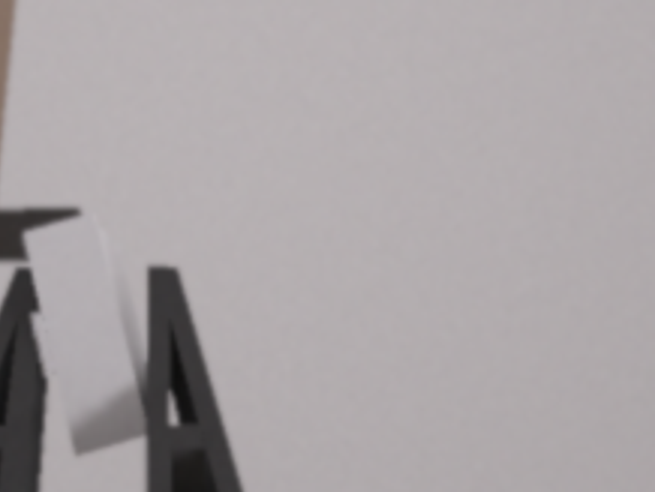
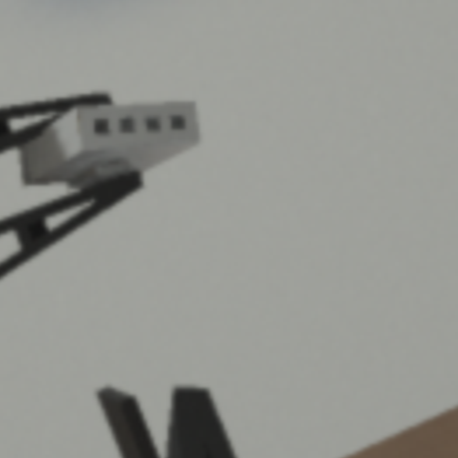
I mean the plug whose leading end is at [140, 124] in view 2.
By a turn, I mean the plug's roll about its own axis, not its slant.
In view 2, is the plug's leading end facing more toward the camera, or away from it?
toward
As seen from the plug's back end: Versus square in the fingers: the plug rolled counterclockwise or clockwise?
counterclockwise
